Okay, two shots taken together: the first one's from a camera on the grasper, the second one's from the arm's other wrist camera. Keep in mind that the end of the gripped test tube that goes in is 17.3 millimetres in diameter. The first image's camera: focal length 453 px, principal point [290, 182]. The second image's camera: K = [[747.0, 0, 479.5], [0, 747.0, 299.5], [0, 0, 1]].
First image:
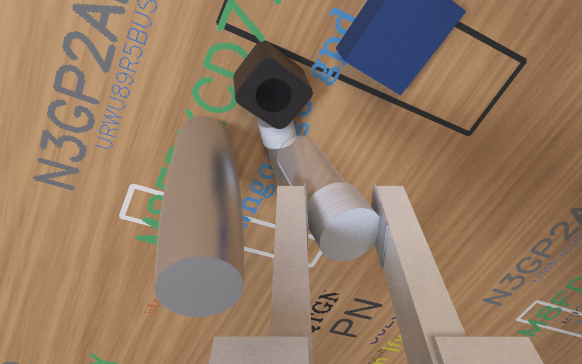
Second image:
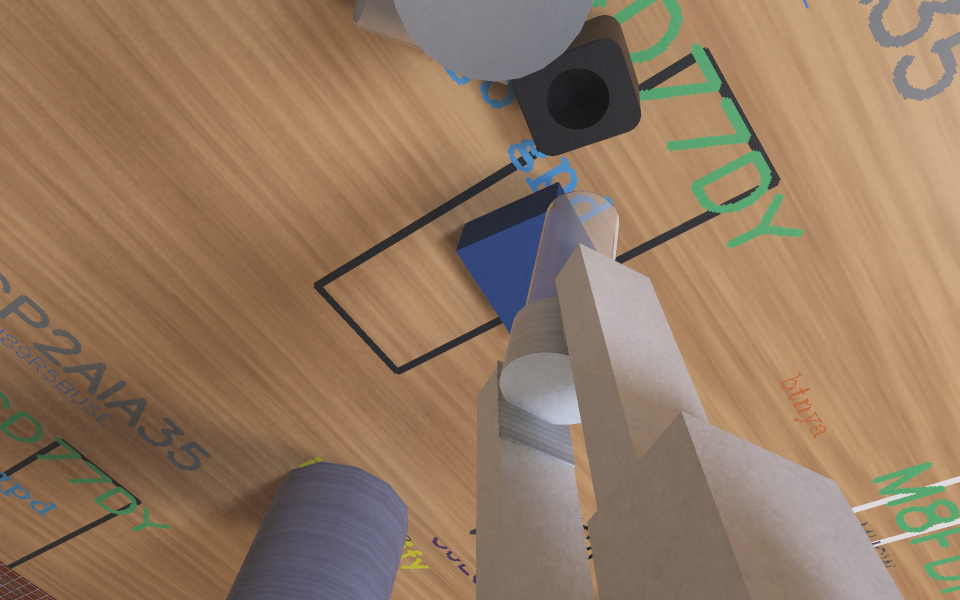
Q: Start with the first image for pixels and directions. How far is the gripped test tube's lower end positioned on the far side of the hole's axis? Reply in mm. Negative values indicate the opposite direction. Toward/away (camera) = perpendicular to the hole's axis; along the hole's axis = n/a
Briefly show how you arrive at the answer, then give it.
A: The first image: tip at [296, 153], hole at [273, 95]
The second image: tip at [582, 218], hole at [577, 99]
Let g be the gap along the axis, d the offset away from the first image's camera, and s the offset to the right in the first image
s ≈ 3.1 mm
In the first image it looks 24.4 mm out along the axis: 0.42 g + 0.91 d - 0.01 s = 24.4
In the second image it looks 3.9 mm across the axis (right is positive): -0.97 d - 0.22 s = 3.9
Solving: g = 68.4 mm, d = -4.7 mm
Answer: -4.7
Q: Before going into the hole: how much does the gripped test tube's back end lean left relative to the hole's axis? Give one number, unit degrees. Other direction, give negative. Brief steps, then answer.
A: Tip at [296, 153]
50 mm back along its center line: [347, 230]
If it were straight, that would be at [320, 236]
The difference has a component of 27.5 px right
At about 3.21 px/mm, that's 27.5 / 3.21 = 8.6 mm
Its back end leans asin(8.6 / 50) = 10° that way, so its tip points left
Answer: -10
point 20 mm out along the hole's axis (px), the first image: [278, 112]
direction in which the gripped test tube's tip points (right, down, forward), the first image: [-0.31, -0.53, 0.79]
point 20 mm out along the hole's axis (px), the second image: [575, 123]
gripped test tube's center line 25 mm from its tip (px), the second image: [570, 289]
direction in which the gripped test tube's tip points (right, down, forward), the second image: [0.20, -0.69, 0.70]
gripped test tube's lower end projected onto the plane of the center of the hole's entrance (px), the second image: [588, 113]
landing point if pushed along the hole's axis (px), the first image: [277, 86]
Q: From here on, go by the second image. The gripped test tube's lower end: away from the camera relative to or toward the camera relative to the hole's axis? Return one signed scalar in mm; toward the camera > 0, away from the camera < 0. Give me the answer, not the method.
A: -4.2
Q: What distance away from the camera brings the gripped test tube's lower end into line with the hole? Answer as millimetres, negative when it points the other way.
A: -4.2
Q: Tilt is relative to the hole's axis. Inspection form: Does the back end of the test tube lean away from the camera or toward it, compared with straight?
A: The back end leans 9° away from the camera.
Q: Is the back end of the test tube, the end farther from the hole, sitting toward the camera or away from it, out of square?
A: Away from it
